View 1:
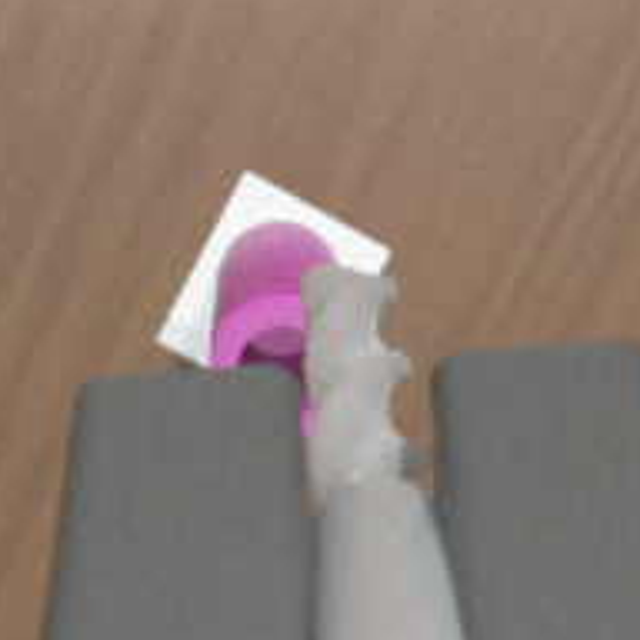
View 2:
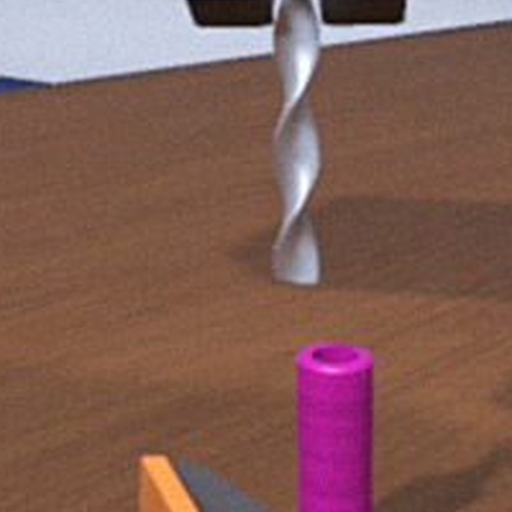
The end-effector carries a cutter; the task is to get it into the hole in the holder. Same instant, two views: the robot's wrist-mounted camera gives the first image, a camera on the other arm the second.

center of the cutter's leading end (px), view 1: [348, 288]
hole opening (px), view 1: [282, 371]
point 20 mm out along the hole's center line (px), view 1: [285, 460]
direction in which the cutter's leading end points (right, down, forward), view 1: [-0.05, -0.46, 0.89]
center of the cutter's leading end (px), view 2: [295, 279]
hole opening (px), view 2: [334, 355]
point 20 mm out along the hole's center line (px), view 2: [334, 199]
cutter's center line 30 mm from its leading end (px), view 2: [296, 24]
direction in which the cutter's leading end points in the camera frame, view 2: [0.05, 0.98, 0.20]
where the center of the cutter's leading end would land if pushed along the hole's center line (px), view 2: [296, 376]
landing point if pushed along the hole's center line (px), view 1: [342, 246]
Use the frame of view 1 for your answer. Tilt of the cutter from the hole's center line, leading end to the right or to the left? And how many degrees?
0°
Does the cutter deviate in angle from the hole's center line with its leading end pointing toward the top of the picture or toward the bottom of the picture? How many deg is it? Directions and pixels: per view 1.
up, 4°
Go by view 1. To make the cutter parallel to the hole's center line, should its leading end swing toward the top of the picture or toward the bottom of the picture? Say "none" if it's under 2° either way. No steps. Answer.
down
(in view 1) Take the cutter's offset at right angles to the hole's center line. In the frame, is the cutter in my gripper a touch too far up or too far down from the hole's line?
up
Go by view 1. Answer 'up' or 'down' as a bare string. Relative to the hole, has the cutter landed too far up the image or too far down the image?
up
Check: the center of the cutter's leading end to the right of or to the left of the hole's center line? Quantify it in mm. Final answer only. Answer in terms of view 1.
right, 4 mm
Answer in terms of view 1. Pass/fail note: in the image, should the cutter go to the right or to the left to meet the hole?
To the left
